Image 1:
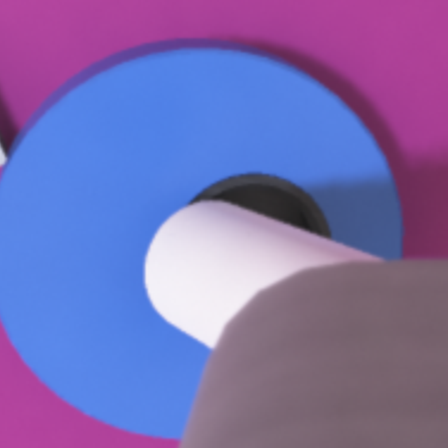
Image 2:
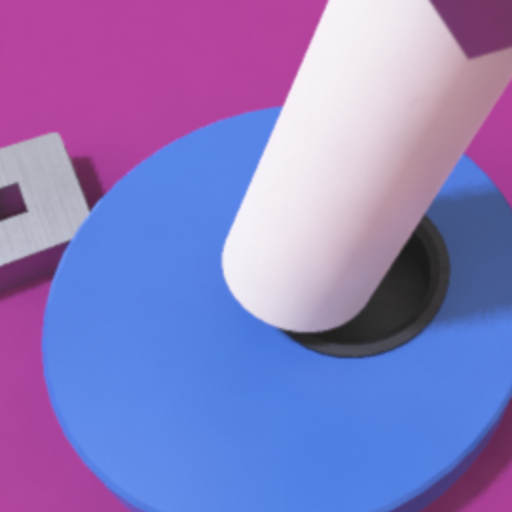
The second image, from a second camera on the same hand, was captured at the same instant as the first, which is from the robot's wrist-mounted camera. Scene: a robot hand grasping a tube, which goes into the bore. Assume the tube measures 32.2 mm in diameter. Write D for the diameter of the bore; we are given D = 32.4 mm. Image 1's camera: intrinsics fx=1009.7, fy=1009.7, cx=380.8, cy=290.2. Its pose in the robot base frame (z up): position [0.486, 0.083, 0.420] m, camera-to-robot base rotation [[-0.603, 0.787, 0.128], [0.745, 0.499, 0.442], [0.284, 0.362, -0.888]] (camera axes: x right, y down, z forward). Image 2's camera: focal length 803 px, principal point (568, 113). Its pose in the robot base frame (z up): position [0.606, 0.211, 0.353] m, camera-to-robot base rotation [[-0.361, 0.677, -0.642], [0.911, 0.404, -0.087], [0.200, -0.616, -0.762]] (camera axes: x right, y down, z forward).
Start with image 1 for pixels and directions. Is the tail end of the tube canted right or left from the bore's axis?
Right

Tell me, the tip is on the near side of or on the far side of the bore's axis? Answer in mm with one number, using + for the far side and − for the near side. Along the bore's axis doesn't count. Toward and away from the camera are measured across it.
-4

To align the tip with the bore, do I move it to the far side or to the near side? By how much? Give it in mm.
Far side, 4 mm
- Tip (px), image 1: (207, 266)
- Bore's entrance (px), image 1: (252, 254)
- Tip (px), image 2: (301, 264)
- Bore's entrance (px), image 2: (358, 267)
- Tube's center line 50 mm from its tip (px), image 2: (385, 108)
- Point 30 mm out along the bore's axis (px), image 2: (358, 196)
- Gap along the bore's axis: 6 mm
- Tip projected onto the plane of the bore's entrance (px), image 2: (303, 277)
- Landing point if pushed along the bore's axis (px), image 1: (204, 258)

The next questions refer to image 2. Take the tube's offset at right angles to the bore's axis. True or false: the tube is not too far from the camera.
True

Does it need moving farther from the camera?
Yes.
